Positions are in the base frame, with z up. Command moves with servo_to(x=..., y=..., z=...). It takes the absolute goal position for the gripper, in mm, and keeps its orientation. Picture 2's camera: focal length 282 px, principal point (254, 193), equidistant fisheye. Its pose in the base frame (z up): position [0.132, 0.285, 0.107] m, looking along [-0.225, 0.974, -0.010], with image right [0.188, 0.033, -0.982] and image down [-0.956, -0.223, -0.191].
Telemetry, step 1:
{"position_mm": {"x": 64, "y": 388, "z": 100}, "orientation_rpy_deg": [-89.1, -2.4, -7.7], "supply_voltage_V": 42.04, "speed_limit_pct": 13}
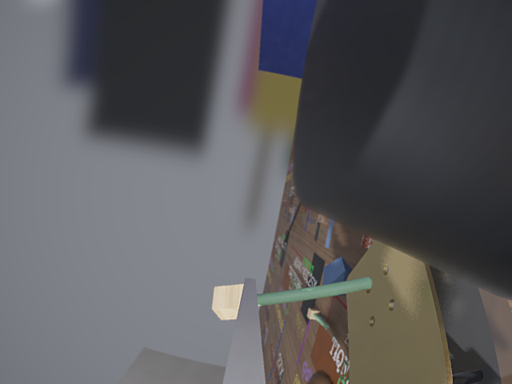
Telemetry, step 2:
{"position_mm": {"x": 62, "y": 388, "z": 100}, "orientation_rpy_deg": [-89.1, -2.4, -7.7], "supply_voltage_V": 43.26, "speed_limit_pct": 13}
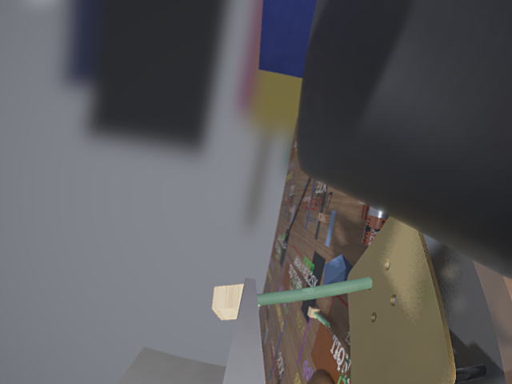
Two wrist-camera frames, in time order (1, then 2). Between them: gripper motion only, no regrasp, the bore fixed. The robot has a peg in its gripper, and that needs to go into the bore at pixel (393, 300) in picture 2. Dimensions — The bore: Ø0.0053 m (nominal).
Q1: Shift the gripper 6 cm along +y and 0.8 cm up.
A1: servo_to(x=62, y=448, z=108)

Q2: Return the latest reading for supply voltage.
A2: 43.26 V

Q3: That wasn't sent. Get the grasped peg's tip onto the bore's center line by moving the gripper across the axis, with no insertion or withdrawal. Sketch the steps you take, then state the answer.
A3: Now at {"x": 62, "y": 388, "z": 100}
Move by {"x": -7, "y": -2, "z": 0}
x: 62 - 7 = 55
y: 388 - 2 = 386
z: 100 + 0 = 100
Answer: servo_to(x=55, y=386, z=100)

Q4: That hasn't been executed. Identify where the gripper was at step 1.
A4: {"x": 64, "y": 388, "z": 100}
